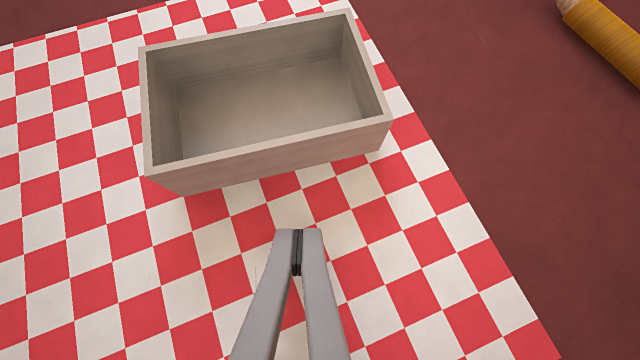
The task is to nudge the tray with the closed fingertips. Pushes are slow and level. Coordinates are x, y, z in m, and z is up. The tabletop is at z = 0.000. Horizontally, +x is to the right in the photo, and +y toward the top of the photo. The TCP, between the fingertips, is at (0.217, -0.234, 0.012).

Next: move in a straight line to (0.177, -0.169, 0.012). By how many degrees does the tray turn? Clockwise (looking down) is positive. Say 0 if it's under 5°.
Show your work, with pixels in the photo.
The push goes from (299, 234) to (234, 124).
In the photo, it goes mostly up.
The center of mass is at (267, 107).
The push's line passes left of the center of mass.
Pushing up, left of the center of mass, turns it clockwise.
Answer: 24

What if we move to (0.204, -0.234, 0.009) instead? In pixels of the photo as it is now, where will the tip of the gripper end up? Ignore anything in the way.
(274, 235)

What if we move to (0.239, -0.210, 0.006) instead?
(338, 192)
